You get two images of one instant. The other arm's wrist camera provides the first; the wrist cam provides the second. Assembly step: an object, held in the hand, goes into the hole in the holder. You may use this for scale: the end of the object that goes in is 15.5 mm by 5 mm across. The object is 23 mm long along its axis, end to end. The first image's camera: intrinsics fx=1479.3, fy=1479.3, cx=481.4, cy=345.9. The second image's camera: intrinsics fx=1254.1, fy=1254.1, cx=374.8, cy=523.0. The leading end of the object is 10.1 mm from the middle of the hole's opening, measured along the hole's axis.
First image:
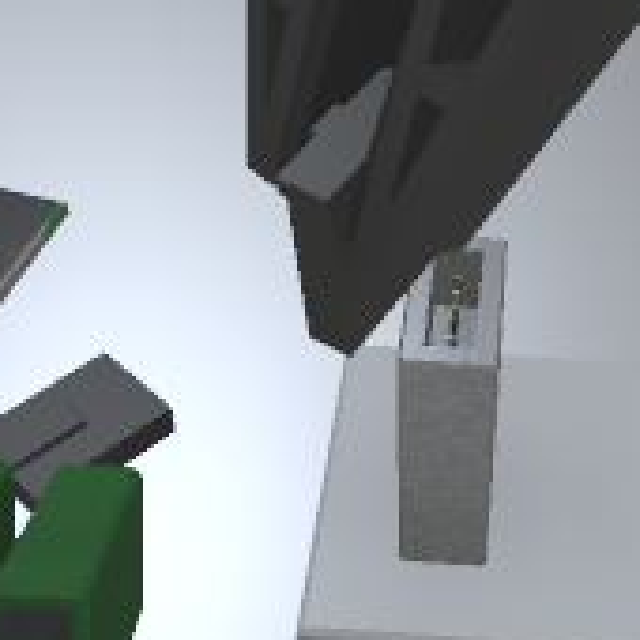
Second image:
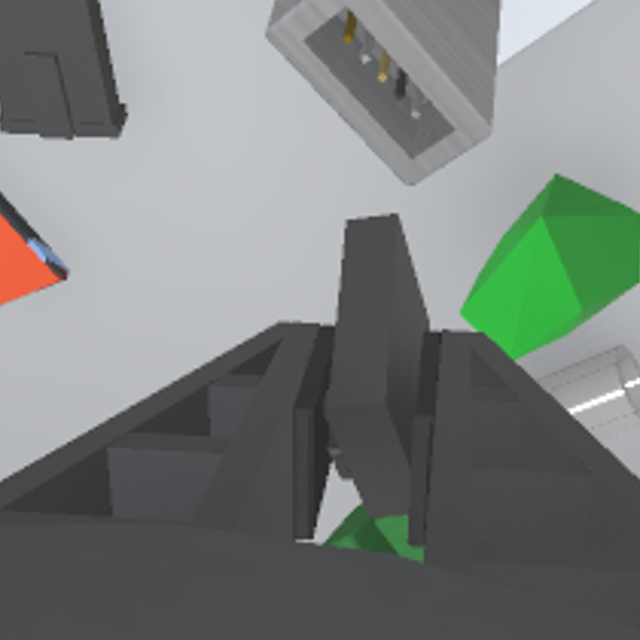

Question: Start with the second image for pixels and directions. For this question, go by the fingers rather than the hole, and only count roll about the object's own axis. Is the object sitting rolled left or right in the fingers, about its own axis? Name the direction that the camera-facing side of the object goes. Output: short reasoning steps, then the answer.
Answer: Across its leading end, its midline runs from (365, 275) to (415, 269)
Square in the fingers, that would run from (364, 271) to (415, 273)
So it's rolled about 13° left
So: Left

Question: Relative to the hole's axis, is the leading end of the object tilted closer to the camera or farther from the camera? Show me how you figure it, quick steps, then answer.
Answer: If it were straight, the object would be seen about 40° from end-on
It's seen about 46° from end-on
Its rear end leans 46 - 40 = 6° farther from the camera, so its leading end points closer to the camera
So: Closer

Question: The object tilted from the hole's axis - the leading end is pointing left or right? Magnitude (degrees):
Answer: 3° left

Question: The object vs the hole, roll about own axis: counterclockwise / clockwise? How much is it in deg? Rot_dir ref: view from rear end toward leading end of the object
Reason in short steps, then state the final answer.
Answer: Across its leading end, its midline runs from (365, 275) to (415, 269)
Matched to the hole, that would run from (371, 283) to (409, 261)
So it's rolled about 28° clockwise
So: 28° clockwise

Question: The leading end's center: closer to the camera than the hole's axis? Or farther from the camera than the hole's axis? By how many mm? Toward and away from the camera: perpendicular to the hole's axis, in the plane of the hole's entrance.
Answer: 13.6 mm farther
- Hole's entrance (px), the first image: (454, 296)
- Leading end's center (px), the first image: (373, 298)
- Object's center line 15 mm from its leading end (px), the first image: (363, 194)
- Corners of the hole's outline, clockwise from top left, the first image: (435, 247), (483, 250), (474, 349), (423, 345)
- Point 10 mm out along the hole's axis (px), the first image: (456, 228)
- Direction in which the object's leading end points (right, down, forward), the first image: [0.01, 0.62, 0.78]
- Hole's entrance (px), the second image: (381, 86)
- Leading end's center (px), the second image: (390, 272)
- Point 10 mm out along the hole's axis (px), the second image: (370, 149)
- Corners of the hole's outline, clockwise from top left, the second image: (302, 40), (346, 5), (456, 130), (412, 159)
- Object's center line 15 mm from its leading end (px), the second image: (381, 392)
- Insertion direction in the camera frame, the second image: [0.10, -0.78, 0.62]
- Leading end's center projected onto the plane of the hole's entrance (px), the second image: (399, 208)
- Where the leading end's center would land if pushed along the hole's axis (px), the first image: (375, 367)
